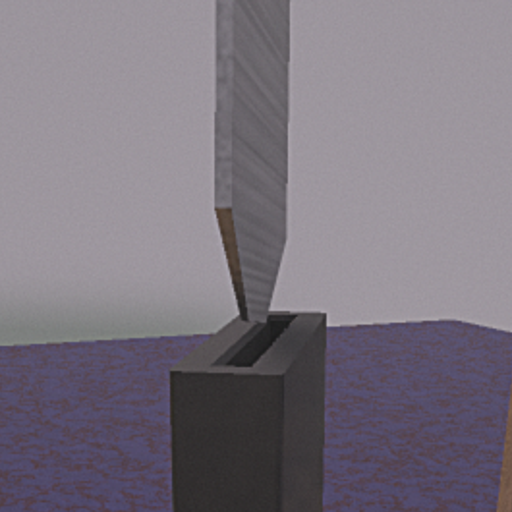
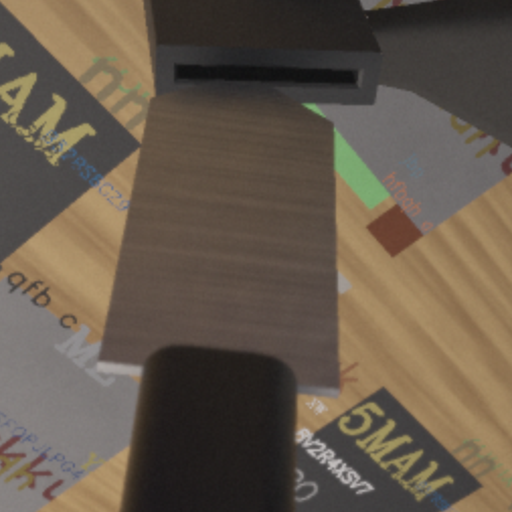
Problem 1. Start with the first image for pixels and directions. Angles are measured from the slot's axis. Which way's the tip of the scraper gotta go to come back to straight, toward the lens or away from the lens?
Away

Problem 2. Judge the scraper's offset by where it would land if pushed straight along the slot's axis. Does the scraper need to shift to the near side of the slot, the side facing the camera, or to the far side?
near
